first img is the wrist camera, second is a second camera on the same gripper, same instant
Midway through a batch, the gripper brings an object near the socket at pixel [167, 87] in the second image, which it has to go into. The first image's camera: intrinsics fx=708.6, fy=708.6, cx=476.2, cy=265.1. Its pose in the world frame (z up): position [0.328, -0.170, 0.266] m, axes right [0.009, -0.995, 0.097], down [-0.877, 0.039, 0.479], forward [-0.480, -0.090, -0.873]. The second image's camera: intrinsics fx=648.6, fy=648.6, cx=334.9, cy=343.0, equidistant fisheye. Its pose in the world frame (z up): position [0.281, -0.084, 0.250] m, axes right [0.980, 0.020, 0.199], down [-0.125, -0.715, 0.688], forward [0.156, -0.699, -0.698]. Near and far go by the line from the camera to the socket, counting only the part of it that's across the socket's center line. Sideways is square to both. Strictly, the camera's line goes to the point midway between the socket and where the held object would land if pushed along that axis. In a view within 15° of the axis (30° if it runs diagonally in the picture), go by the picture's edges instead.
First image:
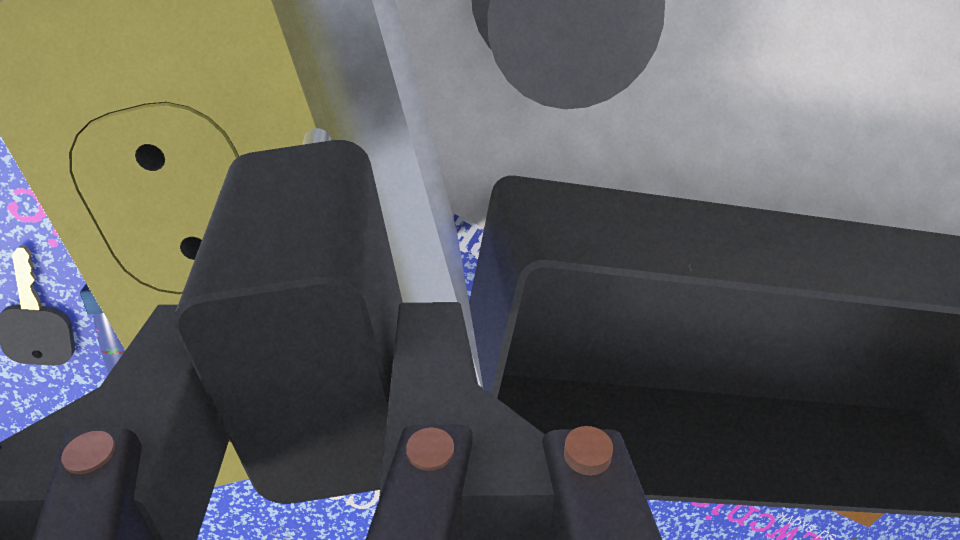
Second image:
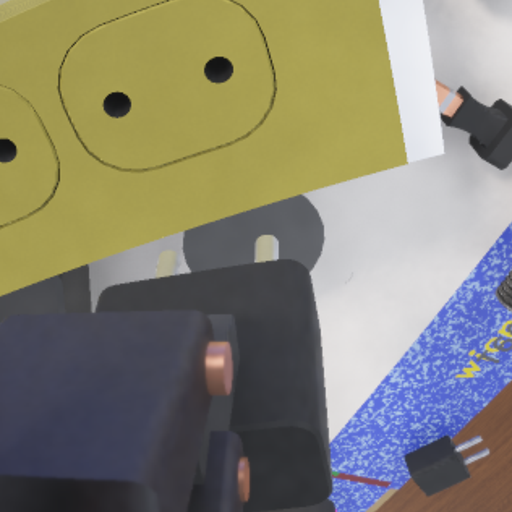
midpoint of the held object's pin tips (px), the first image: (331, 188)
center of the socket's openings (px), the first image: (172, 204)
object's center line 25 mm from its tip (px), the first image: (320, 273)
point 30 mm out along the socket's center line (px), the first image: (117, 285)
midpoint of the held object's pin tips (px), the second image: (217, 250)
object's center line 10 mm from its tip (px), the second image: (214, 283)
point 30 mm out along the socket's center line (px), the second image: (163, 165)
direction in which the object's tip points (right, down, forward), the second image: [-0.07, -0.70, 0.71]
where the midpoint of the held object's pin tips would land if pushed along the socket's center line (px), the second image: (215, 224)
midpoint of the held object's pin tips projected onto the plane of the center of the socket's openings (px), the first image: (335, 169)
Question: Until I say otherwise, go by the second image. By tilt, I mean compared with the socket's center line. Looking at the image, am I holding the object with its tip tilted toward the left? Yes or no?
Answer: No
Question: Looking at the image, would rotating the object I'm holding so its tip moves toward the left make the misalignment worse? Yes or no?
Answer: No
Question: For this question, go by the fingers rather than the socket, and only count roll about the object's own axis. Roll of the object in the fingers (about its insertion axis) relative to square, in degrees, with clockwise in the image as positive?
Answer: -6°
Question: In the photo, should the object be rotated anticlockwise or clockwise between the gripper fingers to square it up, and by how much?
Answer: It should be rotated 6° clockwise between the fingers.
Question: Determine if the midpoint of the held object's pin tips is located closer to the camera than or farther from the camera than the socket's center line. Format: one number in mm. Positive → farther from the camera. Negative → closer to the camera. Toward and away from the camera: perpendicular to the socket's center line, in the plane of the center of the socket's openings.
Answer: 29.8
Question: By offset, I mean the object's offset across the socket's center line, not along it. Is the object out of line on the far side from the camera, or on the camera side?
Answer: On the far side from the camera, 29.8 mm.
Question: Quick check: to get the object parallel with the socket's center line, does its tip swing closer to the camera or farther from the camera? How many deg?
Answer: 1° farther
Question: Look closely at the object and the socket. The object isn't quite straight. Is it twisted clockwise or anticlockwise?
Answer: clockwise
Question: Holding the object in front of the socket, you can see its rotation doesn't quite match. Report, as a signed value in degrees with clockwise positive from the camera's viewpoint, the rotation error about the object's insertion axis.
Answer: +5 degrees
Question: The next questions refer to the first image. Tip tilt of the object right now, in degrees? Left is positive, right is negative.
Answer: +4°
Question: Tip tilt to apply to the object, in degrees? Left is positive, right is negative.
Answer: -4°
